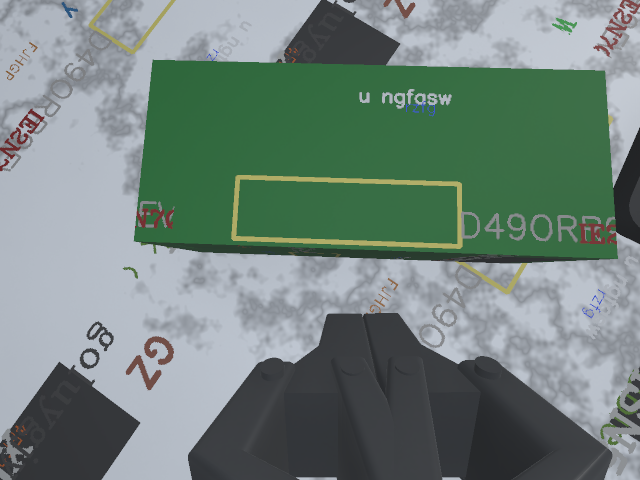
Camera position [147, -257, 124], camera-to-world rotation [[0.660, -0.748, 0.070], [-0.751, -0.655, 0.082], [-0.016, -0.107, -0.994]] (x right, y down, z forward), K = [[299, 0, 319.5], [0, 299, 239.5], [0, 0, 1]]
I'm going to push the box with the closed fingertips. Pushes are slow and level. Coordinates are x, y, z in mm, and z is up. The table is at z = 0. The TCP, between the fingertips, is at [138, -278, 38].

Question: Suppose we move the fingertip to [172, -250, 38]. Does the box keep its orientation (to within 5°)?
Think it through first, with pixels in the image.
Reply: The push goes from [361, 347] to [365, 191].
In the image, it goes mostly up.
The center of mass is at [363, 179]. Projected to the push's height, it's at [370, 163].
The push's line passes through the center of mass.
Pushing up, through the center of mass, slides it with almost no turn.
Answer: Yes.
